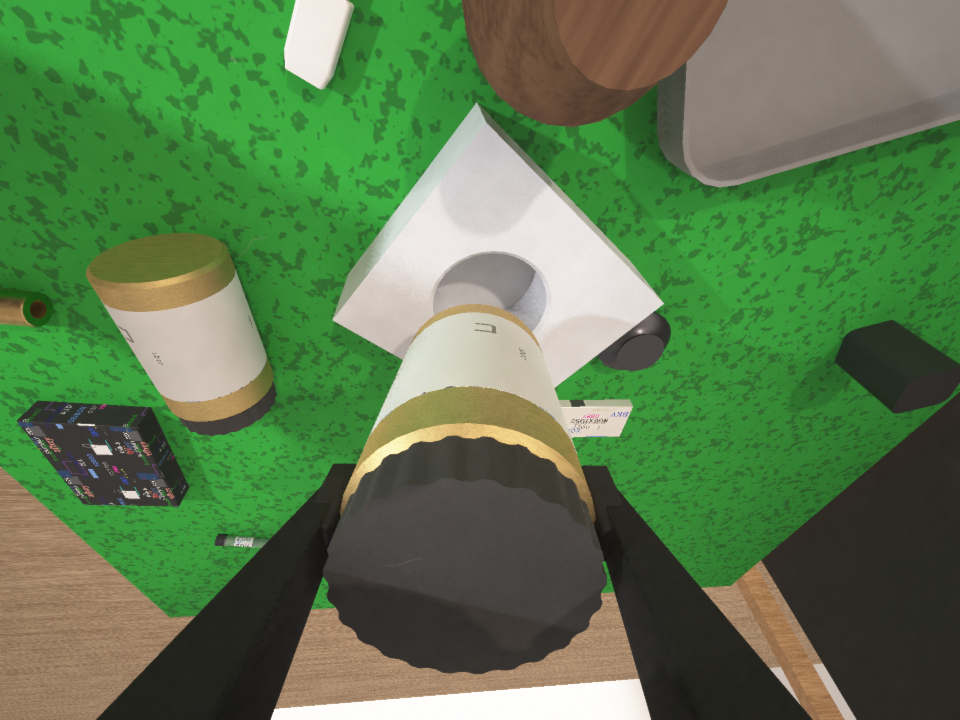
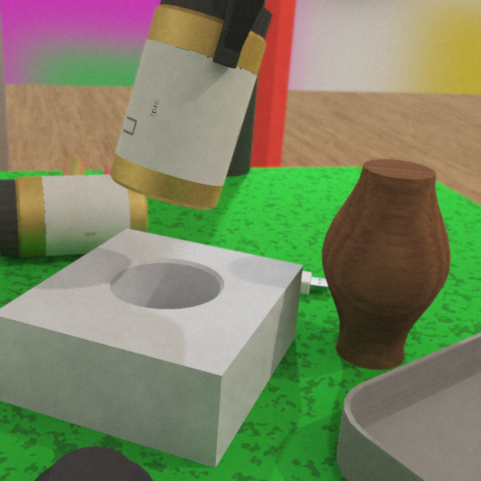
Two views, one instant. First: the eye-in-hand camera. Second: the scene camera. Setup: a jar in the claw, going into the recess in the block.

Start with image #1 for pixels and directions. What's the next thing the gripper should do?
Swing the jar's rear end 3° right and 17° farther from the camera, pivoting on its leading end. Move the jar 10.9 mm right and 1.6 mm farther from the camera. Then guide it straight in.
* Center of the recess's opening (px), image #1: (490, 308)
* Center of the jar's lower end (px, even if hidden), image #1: (474, 368)
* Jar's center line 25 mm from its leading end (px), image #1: (473, 398)
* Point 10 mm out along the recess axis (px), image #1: (492, 319)
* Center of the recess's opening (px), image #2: (165, 281)
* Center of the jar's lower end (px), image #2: (162, 193)
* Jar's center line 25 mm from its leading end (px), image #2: (176, 145)
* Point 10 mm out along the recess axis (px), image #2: (166, 263)
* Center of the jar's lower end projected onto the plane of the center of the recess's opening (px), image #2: (160, 272)
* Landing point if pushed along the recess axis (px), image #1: (468, 308)

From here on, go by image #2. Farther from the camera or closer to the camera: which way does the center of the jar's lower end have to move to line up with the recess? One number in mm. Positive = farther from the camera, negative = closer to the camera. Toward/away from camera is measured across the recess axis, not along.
-10.6

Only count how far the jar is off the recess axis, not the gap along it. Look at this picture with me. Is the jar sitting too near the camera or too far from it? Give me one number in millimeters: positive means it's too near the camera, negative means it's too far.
-10.6 mm

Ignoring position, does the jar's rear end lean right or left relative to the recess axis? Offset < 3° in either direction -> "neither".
Right
